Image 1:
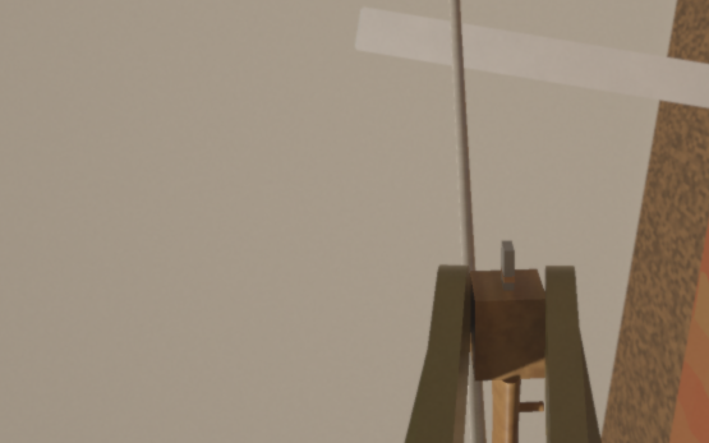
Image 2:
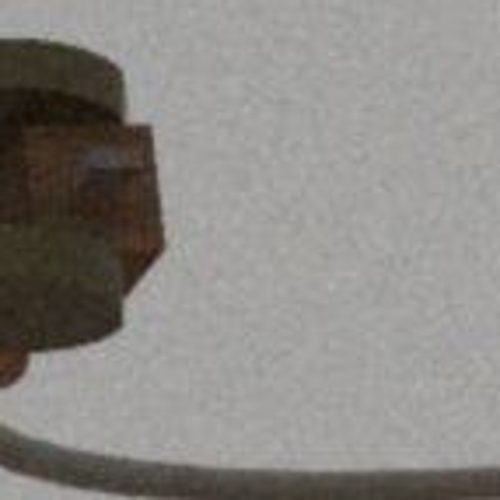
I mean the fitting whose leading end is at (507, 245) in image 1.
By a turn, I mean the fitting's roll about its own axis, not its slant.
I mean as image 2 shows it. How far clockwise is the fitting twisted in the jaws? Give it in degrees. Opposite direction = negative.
-7
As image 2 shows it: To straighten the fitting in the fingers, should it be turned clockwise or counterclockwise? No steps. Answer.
Clockwise
